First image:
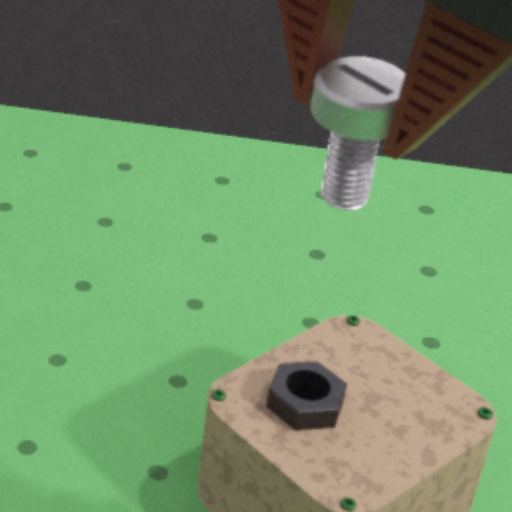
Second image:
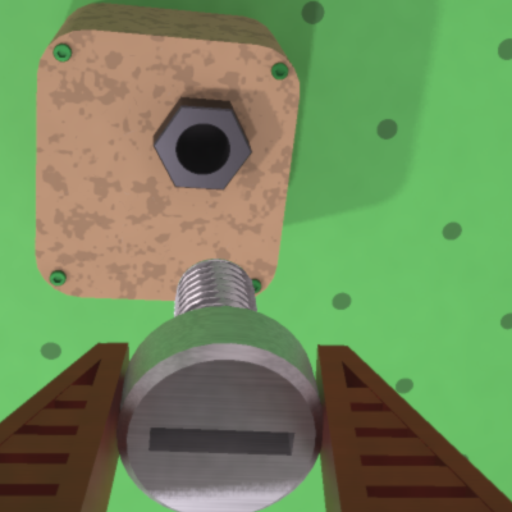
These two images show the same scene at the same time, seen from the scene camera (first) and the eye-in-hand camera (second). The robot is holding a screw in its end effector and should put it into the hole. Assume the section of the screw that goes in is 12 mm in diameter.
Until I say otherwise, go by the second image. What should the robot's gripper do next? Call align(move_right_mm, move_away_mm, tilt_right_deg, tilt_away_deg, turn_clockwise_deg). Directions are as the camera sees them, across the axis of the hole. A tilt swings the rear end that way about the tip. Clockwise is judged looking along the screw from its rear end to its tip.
align(0.8, 0.0, 2, 3, 0)
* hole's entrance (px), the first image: [308, 385]
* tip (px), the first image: [344, 197]
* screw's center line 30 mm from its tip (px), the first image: [361, 97]
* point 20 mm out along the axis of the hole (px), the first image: [317, 330]
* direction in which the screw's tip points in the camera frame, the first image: [0.01, 0.81, 0.58]
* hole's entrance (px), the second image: [203, 149]
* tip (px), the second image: [214, 292]
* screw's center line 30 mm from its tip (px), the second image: [220, 413]
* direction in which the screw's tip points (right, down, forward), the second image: [-0.09, -0.32, 0.94]
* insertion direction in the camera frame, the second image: [-0.12, -0.36, 0.92]
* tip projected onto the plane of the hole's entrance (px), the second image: [199, 149]
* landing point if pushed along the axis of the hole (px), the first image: [310, 386]
